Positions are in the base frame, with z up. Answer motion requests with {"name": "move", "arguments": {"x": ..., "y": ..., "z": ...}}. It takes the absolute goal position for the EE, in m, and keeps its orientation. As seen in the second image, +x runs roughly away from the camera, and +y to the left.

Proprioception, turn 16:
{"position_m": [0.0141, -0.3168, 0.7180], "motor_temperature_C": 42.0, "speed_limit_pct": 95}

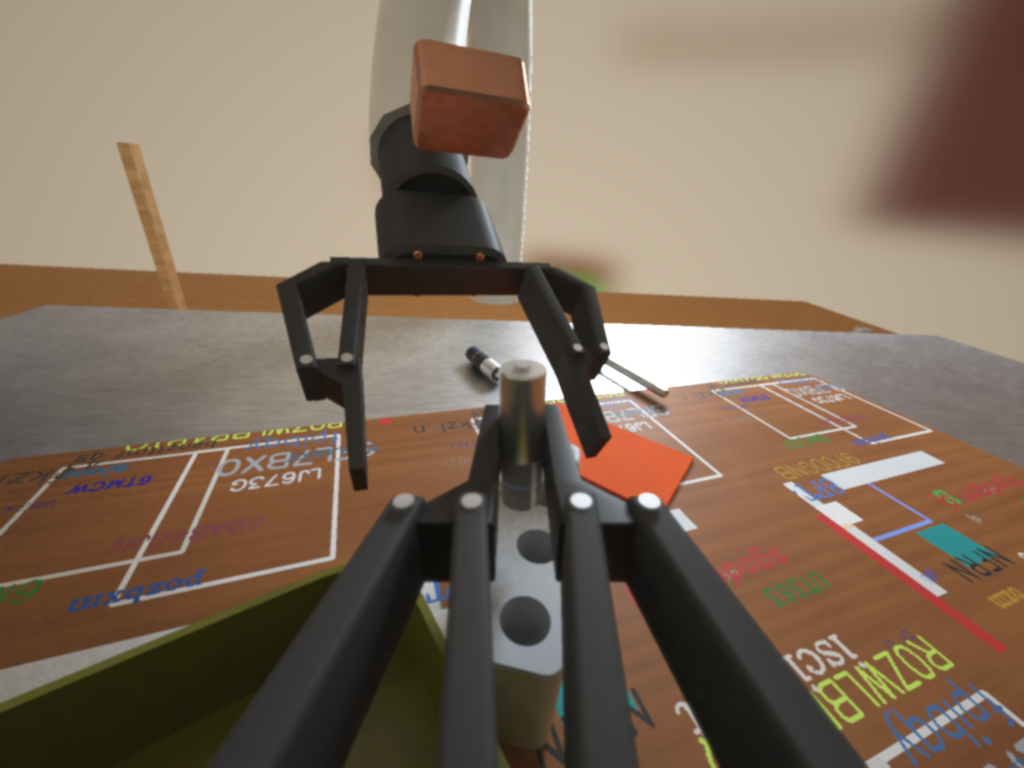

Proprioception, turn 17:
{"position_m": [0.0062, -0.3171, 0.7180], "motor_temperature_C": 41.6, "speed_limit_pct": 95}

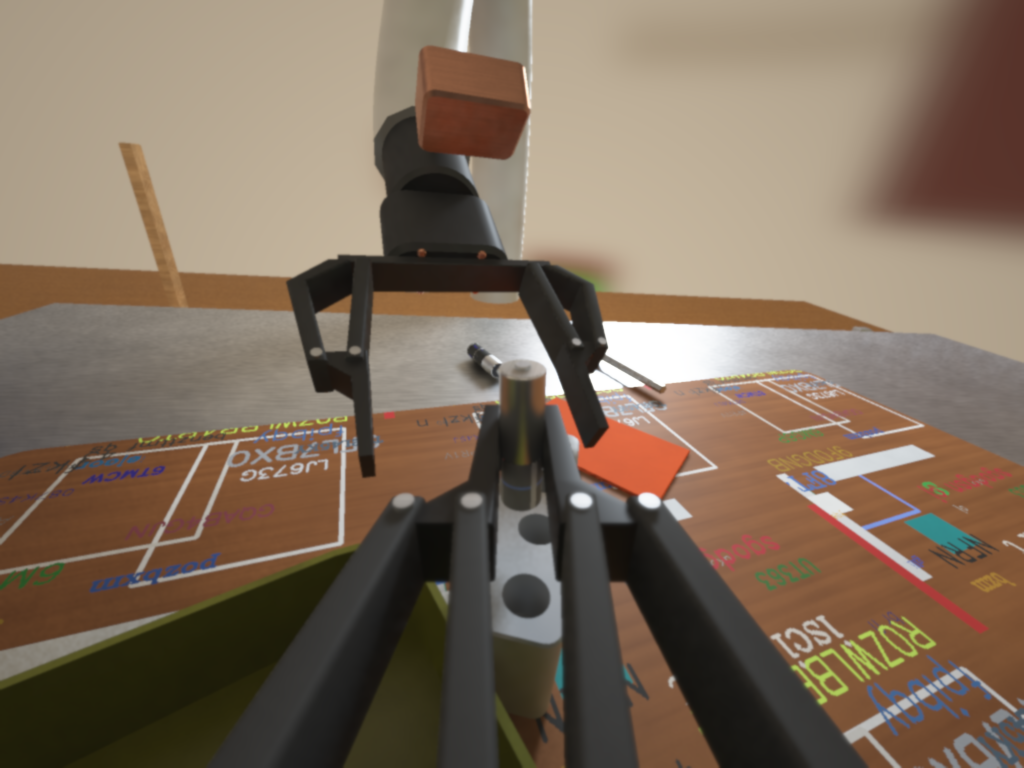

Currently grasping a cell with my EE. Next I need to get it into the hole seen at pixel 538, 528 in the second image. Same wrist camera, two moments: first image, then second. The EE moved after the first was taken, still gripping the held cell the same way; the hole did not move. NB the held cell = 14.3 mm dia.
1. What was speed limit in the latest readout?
95%

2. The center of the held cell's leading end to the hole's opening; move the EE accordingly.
{"name": "move", "arguments": {"x": 0.0069, "y": -0.3246, "z": 0.7036}}
